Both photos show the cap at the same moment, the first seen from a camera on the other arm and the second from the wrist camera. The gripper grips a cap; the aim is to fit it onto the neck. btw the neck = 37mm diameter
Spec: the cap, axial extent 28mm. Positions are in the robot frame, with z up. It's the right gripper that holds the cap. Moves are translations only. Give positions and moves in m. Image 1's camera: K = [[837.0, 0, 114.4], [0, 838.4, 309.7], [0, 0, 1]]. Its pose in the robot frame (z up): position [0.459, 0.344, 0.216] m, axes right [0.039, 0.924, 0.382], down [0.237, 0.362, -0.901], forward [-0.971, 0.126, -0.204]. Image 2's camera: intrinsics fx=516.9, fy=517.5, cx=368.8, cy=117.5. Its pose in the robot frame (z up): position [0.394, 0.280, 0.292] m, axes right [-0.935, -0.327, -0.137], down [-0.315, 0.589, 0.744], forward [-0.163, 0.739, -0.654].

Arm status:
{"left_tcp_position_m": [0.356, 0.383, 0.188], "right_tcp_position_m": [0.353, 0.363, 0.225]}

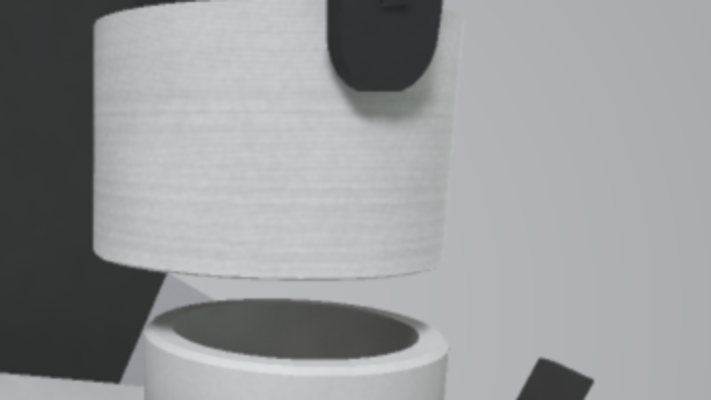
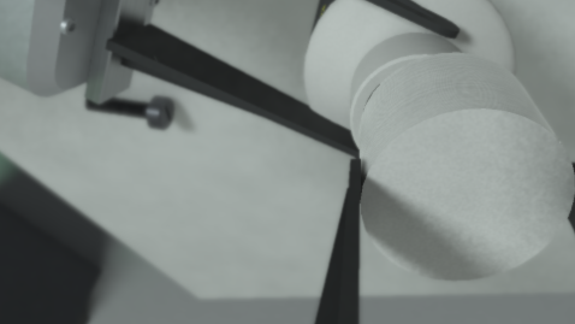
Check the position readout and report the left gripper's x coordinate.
0.356
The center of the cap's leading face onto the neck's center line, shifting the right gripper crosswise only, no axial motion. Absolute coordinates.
[0.358, 0.366, 0.226]
